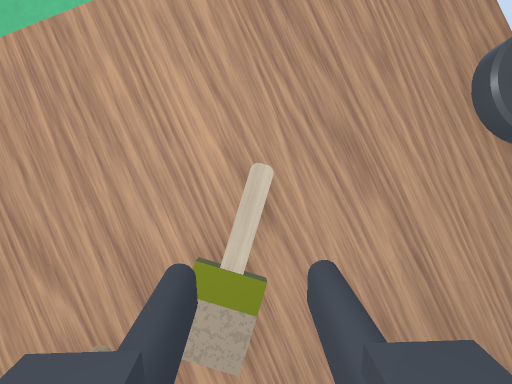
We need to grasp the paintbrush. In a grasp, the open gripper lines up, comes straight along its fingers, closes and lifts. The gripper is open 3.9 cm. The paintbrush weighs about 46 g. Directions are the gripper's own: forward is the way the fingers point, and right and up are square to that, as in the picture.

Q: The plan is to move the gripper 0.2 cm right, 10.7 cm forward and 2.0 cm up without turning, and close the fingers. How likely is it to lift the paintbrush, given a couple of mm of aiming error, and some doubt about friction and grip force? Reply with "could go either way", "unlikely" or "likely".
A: unlikely

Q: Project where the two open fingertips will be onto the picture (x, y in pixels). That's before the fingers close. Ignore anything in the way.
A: (226, 180) and (278, 179)

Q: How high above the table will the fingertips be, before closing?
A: 1.4 cm
